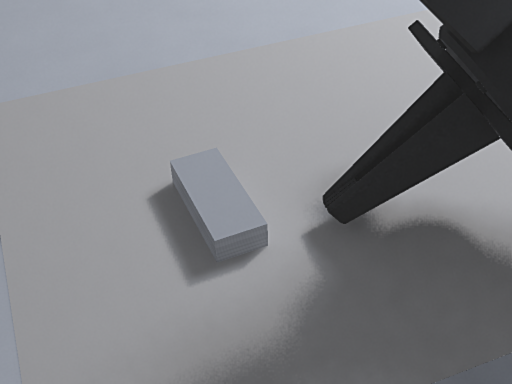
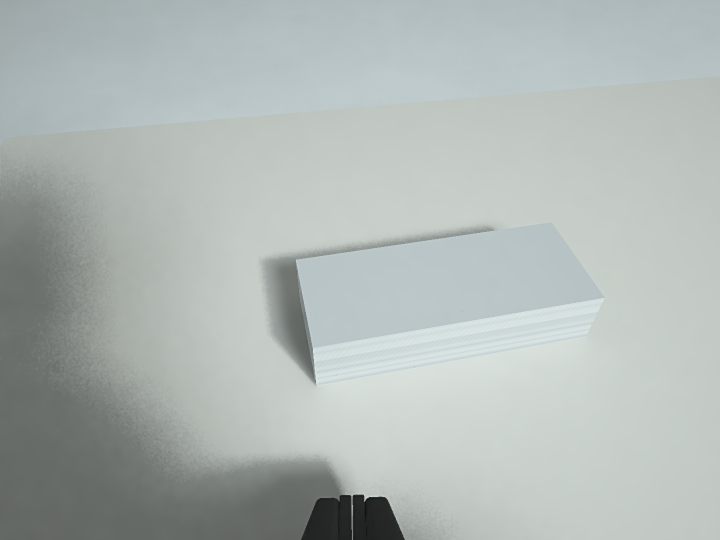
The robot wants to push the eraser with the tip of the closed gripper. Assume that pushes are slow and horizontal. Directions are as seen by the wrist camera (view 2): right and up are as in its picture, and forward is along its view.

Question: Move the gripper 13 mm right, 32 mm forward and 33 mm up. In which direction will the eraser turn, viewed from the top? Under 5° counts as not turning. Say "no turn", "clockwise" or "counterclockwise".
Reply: clockwise
